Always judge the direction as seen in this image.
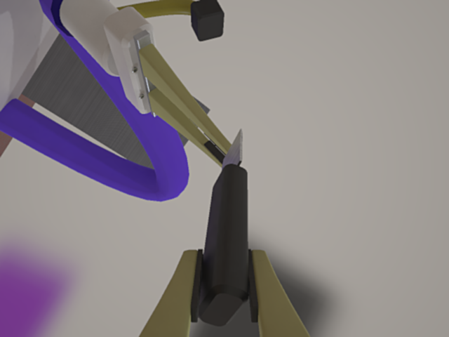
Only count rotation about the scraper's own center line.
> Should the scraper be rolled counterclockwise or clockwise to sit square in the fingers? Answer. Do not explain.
counterclockwise
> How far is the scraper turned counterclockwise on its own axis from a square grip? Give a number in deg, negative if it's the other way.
-25
